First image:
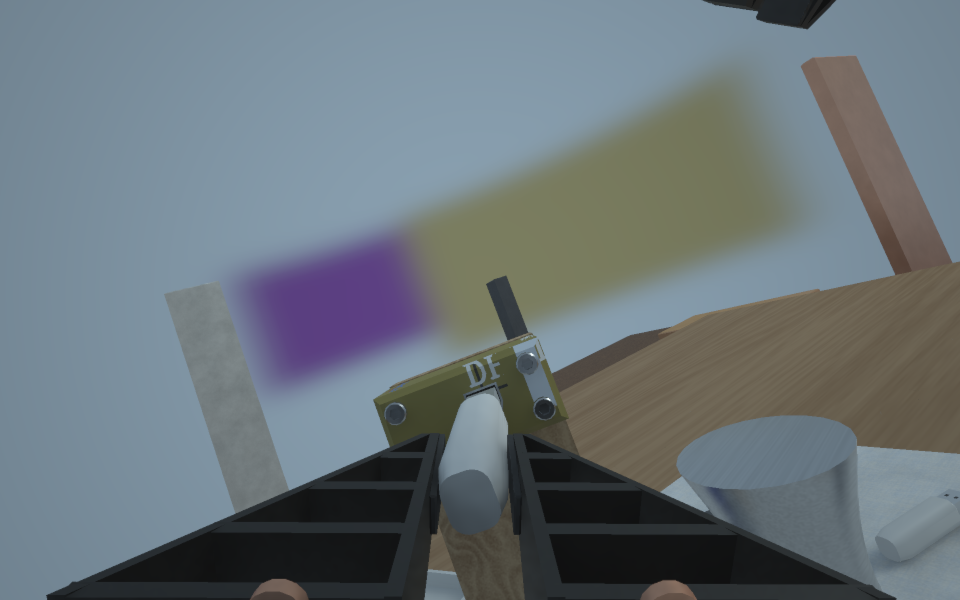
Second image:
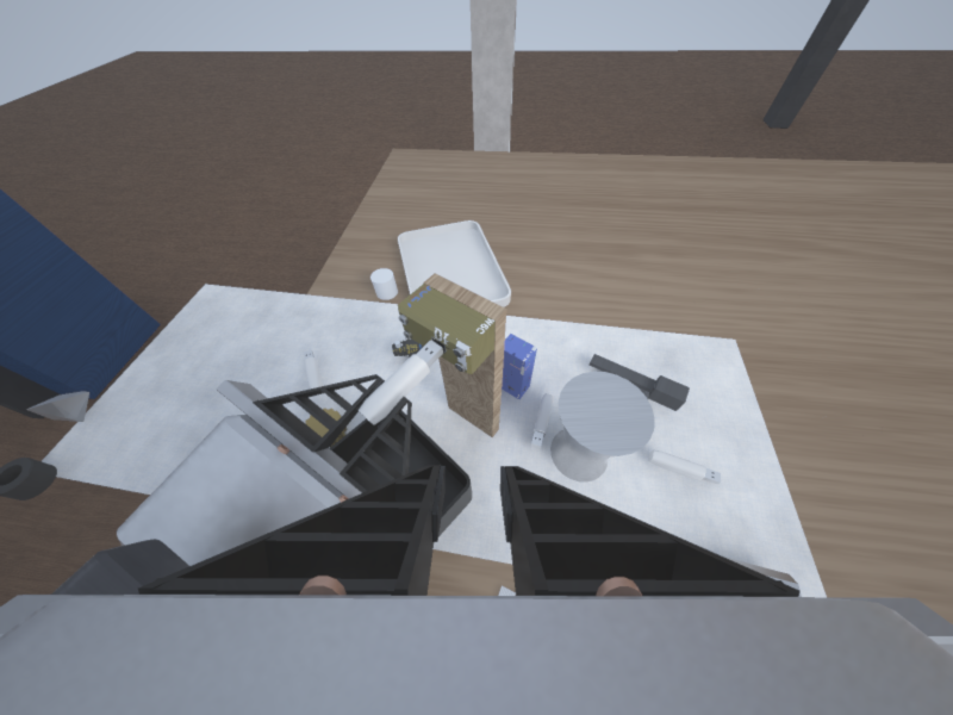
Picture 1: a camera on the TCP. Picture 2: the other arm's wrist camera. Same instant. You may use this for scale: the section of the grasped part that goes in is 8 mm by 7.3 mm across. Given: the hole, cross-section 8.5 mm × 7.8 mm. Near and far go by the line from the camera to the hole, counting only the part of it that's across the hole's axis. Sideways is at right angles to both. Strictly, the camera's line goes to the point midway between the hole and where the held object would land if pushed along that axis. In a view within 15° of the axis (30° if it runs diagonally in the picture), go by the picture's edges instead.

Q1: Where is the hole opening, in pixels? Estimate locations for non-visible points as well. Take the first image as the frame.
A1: (485, 403)
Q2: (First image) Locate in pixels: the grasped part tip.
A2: (485, 404)
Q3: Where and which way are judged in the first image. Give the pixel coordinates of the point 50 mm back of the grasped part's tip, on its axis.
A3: (470, 501)
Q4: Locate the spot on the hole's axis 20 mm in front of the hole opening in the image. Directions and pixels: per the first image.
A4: (483, 420)
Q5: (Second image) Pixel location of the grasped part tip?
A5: (438, 347)
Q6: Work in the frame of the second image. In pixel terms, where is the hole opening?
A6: (439, 345)
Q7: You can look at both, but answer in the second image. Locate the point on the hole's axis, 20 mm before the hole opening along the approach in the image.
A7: (413, 371)
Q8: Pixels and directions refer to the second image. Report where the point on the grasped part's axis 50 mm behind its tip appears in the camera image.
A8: (366, 417)
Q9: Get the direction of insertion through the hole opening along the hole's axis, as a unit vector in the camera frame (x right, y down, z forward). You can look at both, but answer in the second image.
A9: [0.60, -0.66, 0.46]
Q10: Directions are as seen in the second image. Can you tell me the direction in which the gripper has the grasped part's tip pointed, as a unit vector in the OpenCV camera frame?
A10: [0.64, -0.68, 0.35]
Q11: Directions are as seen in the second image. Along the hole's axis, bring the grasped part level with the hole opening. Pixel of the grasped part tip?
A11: (439, 346)
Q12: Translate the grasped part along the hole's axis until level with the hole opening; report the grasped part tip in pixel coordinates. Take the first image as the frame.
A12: (485, 403)
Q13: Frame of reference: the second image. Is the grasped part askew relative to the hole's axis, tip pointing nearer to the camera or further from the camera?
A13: Nearer
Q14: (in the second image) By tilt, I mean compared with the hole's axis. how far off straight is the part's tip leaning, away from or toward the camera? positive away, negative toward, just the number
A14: -7°
